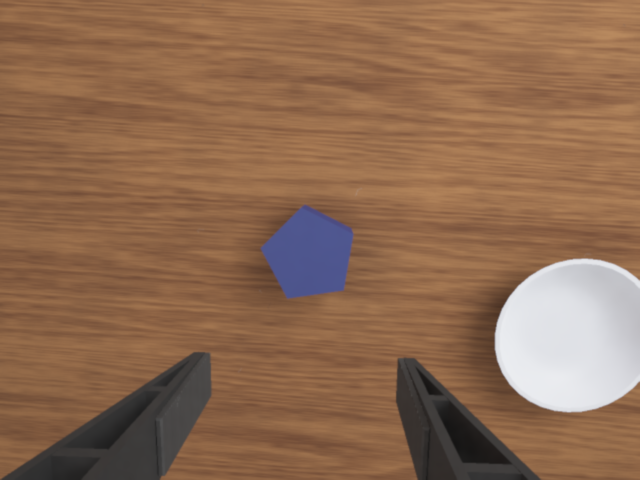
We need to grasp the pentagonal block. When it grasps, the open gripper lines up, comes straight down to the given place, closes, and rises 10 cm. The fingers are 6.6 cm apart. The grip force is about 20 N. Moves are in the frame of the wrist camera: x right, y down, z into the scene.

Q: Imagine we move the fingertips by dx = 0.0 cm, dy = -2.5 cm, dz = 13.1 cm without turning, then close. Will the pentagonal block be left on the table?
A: No
